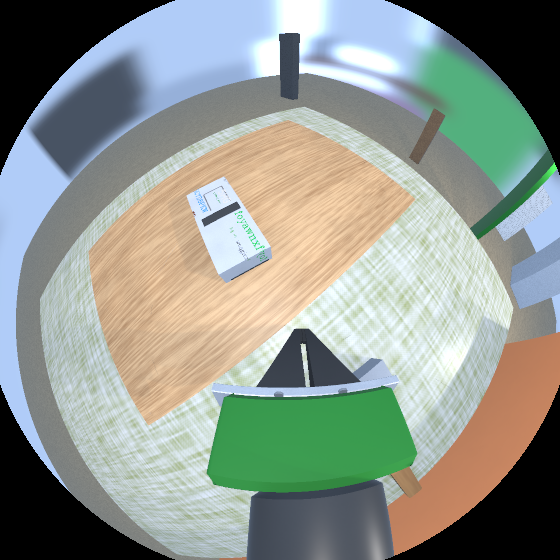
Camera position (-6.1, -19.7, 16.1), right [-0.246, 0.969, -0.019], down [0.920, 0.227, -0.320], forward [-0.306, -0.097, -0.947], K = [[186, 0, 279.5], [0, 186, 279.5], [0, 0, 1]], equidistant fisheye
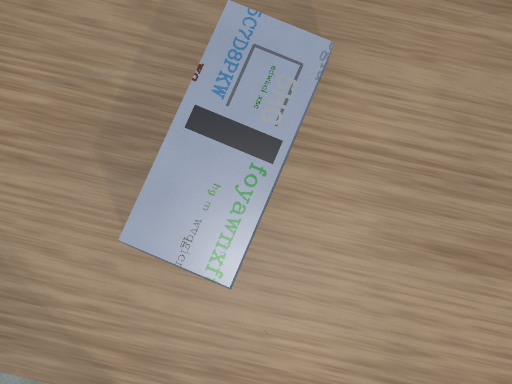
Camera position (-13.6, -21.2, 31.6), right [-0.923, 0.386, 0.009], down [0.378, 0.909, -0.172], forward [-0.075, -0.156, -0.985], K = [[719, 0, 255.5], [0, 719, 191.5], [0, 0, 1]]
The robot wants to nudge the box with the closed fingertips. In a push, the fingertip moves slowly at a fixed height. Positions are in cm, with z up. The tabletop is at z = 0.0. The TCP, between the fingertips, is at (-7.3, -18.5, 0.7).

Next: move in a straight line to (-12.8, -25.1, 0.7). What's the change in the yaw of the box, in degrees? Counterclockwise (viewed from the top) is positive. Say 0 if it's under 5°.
0

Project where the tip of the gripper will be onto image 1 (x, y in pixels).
(244, 254)
